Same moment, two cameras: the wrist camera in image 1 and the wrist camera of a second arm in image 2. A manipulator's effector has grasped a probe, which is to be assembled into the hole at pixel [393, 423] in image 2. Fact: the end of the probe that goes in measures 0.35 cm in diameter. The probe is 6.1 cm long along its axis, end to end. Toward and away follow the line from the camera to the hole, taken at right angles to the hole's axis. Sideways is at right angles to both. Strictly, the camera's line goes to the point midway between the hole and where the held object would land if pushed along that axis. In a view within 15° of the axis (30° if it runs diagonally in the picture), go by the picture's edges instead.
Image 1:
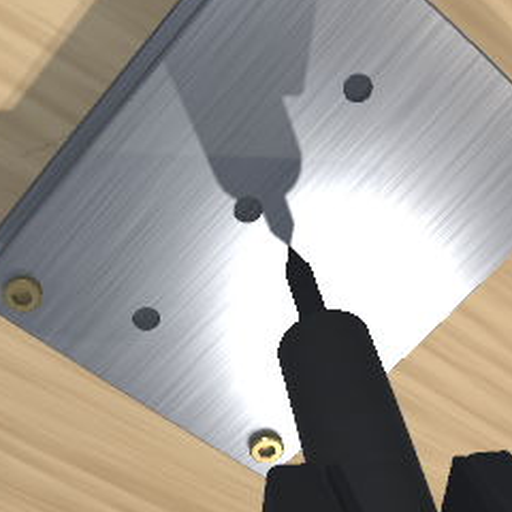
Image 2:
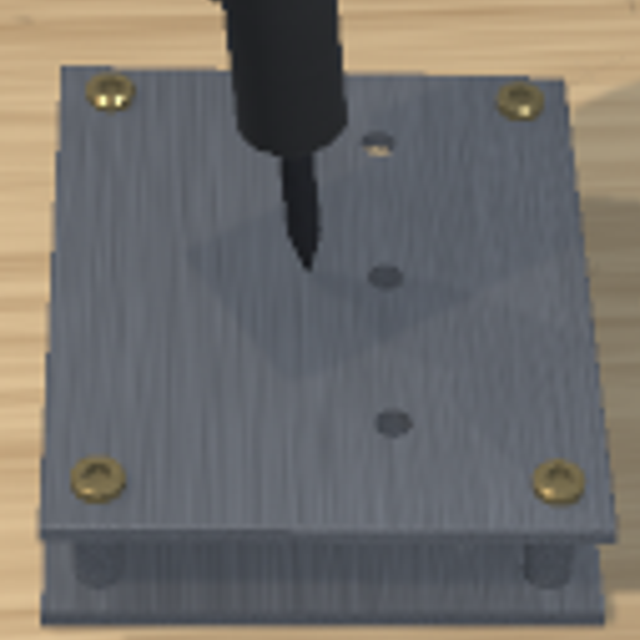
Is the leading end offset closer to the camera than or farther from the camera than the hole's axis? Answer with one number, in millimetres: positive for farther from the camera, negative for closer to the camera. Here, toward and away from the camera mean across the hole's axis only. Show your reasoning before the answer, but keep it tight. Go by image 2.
Image 2: leading end at (308, 270), hole at (393, 423)
Image 1: leading end at (290, 247), hole at (357, 88)
Let g be the gap along the axis, d the offset away from image 2's camera, and s the offset to the right in image 2
s ≈ -9.6 mm
In image 2 it looks 15.1 mm out along the axis: 0.7 g + 0.72 d + 0.02 s = 15.1
In image 1 it looks -19.3 mm across the axis (right is positive): -0.99 d - 0.16 s = -19.3
Solving: g = 0.2 mm, d = 21.0 mm
So: 21.0
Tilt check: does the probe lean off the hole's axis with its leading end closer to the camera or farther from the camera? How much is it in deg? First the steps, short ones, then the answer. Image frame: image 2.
If it were straight, the probe would be seen about 47° from end-on
It's seen about 49° from end-on
Its rear end leans 49 - 47 = 2° farther from the camera, so its leading end points closer to the camera
So: 2 degrees closer
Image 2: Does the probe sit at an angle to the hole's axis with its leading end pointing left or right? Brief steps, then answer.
Leading end at (308, 270)
30 mm back along its center line: (283, 38)
If it were straight, that would be at (319, 46)
The difference has a component of 36.3 px left
At about 10.33 px/mm, that's 36.3 / 10.33 = 3.5 mm
Its rear end leans asin(3.5 / 30) = 7° that way, so its leading end points right
So: right
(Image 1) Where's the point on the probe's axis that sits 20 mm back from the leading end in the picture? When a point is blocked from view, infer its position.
(324, 347)
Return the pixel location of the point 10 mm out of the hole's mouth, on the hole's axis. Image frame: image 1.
(378, 116)
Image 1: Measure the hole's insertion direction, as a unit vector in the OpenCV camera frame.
[0.07, -0.47, 0.88]
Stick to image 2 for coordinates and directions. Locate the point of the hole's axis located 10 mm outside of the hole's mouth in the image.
(399, 352)
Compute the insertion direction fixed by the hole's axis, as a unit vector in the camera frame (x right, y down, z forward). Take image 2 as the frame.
[-0.11, 0.70, 0.71]
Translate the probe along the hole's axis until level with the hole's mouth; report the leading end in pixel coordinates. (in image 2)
(308, 272)
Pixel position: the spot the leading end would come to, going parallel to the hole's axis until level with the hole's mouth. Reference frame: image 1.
(289, 246)
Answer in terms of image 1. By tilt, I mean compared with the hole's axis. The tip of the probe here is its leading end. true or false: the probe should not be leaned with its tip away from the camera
false
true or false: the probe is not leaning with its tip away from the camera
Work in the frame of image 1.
true
